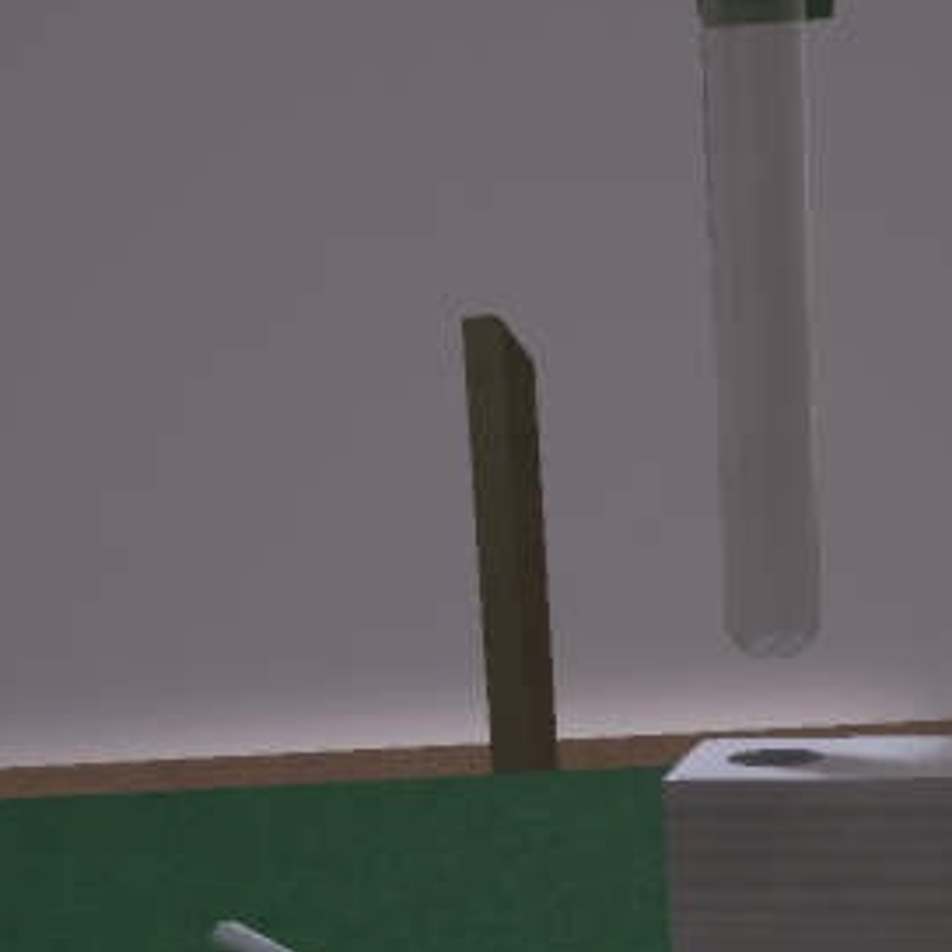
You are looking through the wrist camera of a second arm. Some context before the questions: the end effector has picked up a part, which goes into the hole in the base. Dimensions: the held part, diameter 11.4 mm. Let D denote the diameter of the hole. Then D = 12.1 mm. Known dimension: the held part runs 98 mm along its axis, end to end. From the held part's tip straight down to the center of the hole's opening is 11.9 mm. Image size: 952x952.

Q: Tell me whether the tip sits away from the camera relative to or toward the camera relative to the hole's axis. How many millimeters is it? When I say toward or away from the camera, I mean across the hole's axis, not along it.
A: Can't tell exactly from this view: somewhere between 5.0 mm toward and 5.0 mm away. A closer look or another angle would help.

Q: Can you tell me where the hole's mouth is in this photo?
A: [776, 757]

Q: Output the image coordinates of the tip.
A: [773, 658]

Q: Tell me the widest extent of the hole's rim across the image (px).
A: 100

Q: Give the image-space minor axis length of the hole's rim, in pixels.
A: 18

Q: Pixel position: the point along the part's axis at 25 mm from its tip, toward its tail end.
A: [766, 444]

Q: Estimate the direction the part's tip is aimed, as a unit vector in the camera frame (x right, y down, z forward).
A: [0.05, 0.98, 0.17]

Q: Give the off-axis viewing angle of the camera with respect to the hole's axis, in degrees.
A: 80

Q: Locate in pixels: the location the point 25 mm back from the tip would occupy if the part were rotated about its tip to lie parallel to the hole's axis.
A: [765, 444]

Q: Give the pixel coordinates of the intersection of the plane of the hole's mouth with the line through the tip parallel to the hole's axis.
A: [777, 757]
